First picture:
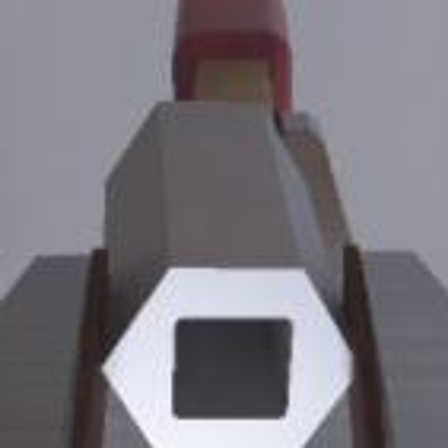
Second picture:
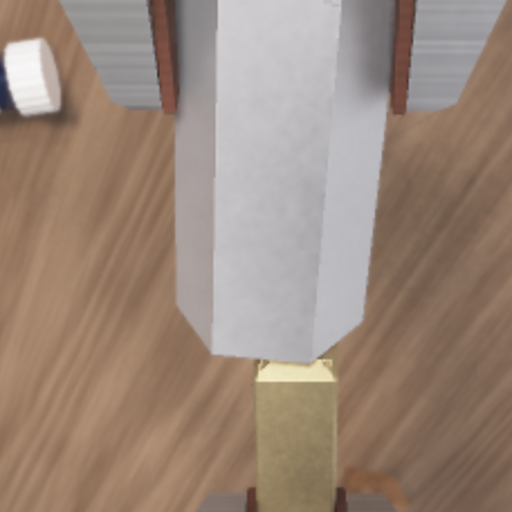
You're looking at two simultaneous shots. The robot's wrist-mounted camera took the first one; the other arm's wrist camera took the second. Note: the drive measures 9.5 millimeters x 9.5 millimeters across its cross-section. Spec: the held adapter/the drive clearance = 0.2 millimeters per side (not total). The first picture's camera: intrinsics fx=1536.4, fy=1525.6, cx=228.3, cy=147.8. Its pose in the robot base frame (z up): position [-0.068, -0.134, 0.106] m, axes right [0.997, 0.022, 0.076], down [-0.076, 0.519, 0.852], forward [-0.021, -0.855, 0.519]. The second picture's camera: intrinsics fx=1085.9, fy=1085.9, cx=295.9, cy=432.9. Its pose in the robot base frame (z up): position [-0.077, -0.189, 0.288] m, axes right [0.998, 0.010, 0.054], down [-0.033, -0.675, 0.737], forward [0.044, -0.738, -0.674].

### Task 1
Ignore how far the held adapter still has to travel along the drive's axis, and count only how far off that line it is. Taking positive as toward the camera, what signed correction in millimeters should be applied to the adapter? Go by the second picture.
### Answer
+4.5 mm
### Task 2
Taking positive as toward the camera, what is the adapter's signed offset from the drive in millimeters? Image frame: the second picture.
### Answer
-4.5 mm
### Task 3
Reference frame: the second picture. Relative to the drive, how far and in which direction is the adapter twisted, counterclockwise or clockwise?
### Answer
It's twisted 3° clockwise.
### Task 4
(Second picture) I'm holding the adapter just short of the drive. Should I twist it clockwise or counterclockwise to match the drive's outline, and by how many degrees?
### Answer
Counterclockwise, 3 degrees.
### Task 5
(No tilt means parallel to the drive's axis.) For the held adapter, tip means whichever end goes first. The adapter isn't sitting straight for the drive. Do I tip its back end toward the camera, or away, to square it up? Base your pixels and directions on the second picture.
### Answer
Away
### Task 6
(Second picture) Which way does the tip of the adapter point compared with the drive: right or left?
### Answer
Left
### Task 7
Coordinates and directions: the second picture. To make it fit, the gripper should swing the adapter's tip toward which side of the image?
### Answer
Right
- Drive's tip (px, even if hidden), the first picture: (235, 214)
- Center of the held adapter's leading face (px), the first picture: (205, 181)
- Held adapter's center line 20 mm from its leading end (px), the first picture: (217, 264)
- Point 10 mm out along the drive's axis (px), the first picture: (236, 251)
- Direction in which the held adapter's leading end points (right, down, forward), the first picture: [-0.07, -0.38, 0.92]
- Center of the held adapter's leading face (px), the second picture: (269, 315)
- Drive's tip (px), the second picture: (296, 344)
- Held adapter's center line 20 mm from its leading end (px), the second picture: (277, 152)
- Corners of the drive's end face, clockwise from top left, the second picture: (263, 327), (330, 327), (331, 363), (260, 363)
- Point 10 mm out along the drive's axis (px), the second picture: (296, 265)
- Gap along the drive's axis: 1.3 mm
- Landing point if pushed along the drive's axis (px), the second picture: (269, 324)
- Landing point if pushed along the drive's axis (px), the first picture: (205, 177)
